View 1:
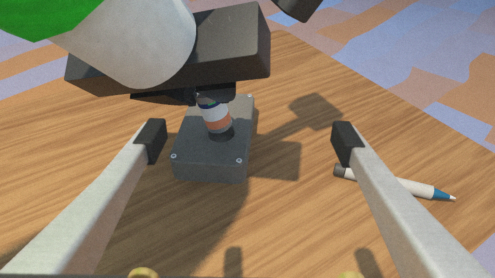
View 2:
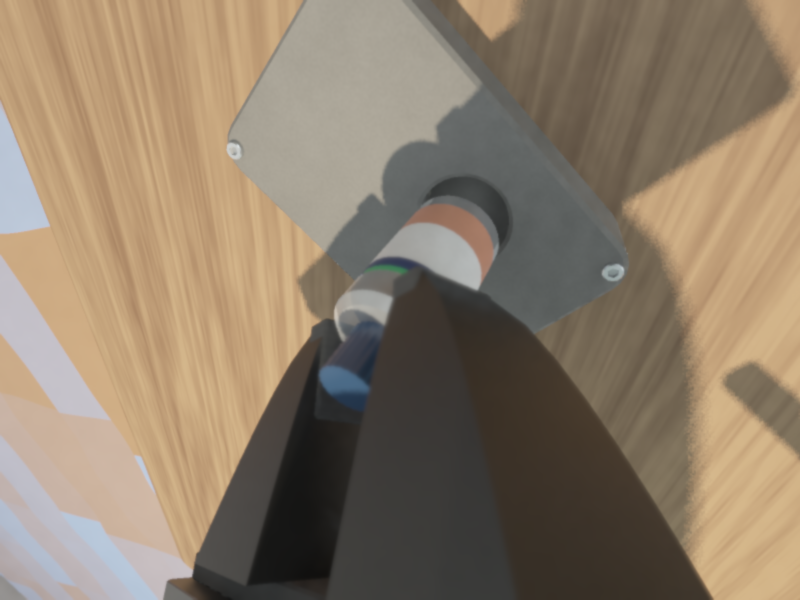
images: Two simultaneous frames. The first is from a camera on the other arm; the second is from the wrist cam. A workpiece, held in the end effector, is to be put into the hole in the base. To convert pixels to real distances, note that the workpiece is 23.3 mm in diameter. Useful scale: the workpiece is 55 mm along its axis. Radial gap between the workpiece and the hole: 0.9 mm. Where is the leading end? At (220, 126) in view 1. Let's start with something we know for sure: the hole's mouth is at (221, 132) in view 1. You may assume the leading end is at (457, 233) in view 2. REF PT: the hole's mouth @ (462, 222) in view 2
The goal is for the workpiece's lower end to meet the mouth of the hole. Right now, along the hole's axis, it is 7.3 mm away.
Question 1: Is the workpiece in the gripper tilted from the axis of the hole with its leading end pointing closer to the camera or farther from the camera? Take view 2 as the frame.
Closer
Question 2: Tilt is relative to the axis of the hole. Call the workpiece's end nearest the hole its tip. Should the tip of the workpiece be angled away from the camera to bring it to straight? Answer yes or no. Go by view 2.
yes
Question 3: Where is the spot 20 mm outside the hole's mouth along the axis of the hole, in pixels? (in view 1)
(219, 115)
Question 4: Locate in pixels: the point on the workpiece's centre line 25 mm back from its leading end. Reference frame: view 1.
(212, 104)
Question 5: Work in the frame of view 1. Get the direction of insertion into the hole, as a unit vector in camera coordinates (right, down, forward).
[0.01, 0.73, 0.68]
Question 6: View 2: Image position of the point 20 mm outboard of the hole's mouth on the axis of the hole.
(447, 253)
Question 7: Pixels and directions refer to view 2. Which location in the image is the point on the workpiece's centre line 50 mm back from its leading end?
(360, 370)
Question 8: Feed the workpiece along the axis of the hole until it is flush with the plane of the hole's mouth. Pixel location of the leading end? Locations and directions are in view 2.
(462, 223)
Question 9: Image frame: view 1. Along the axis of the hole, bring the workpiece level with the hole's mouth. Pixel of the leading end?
(221, 132)
